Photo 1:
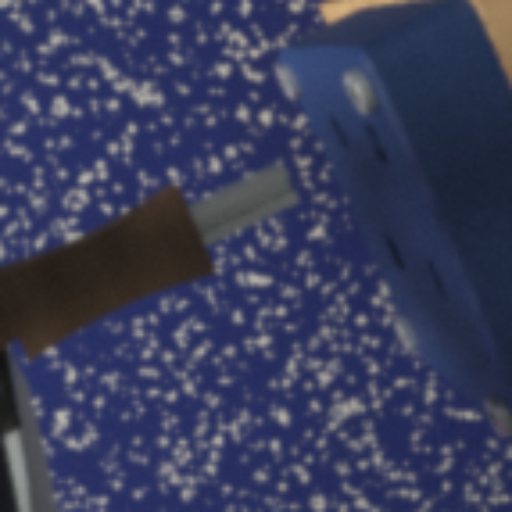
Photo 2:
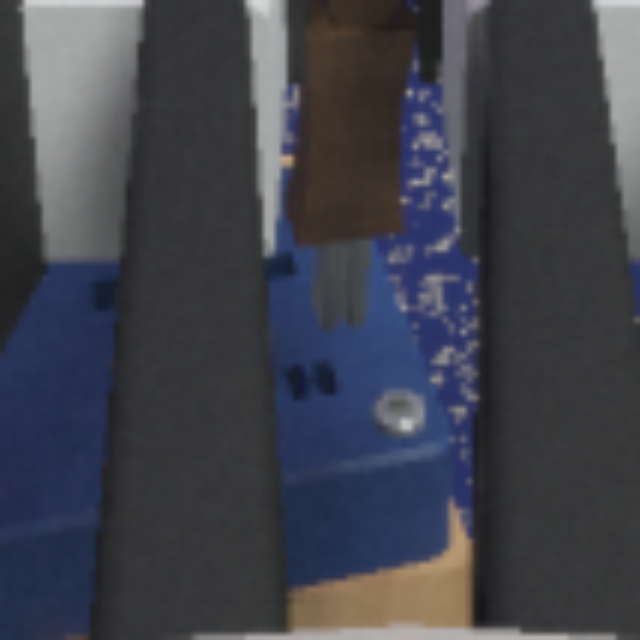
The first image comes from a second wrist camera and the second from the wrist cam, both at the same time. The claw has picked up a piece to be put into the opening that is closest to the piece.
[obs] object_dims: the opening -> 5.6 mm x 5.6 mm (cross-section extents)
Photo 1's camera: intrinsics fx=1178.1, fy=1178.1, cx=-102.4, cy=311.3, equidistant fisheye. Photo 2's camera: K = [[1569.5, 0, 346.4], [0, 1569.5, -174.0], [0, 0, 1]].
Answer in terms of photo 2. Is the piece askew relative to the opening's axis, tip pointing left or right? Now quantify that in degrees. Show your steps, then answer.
Tip at [338, 314]
30 mm back along its center line: [350, 90]
If it were straight, that would be at [332, 78]
The difference has a component of 17.9 px right
At about 9.79 px/mm, that's 17.9 / 9.79 = 1.8 mm
Its back end leans asin(1.8 / 30) = 3° that way, so its tip points left
Answer: Left, 3°
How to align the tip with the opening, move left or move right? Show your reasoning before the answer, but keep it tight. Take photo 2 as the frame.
Tip at [338, 314], opening at [311, 379]
Gap along the axis ≈ 14.1 mm
Pushed straight in, it lands at [341, 414]
Its miss has a component of 28.4 px right
Scale that way ≈ 8.7 px/mm
Offset = 28.4 / 8.7 = 3.3 mm
Answer: Left
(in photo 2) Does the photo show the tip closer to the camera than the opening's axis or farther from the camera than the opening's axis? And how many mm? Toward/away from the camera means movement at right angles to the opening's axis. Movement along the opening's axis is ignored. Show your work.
Photo 2: tip at [338, 314], opening at [311, 379]
Photo 1: tip at [287, 182], opening at [376, 143]
Let g be the gap along the axis, d the offset away from photo 2's camera, and s the offset to the right in photo 2
s ≈ 3.3 mm
In photo 2 it looks 6.7 mm out along the axis: 0.75 g + 0.66 d - 0.01 s = 6.7
In photo 1 it looks 12.5 mm out along the axis: 0.98 g + 0.19 d - 0.08 s = 12.5
Solving: g = 14.2 mm, d = -5.9 mm
Answer: Closer, 5.9 mm
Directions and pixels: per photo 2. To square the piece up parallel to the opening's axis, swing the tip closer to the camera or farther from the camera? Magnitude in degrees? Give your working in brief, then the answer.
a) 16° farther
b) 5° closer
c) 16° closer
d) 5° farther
If it were straight, the piece would be seen about 51° from end-on
It's seen about 46° from end-on
Its back end leans 51 - 46 = 5° closer to the camera, so its tip points farther from the camera
Answer: b
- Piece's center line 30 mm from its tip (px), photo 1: [74, 283]
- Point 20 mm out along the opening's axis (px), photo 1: [245, 211]
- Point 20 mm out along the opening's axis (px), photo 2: [306, 238]
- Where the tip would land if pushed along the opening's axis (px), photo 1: [382, 132]
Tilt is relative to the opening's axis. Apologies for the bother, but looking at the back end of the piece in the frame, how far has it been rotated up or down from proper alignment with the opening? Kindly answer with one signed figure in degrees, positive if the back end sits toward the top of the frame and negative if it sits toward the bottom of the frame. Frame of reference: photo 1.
+2°
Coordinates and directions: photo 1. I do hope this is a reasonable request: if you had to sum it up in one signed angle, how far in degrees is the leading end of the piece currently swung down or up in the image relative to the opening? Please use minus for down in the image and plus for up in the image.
-2°
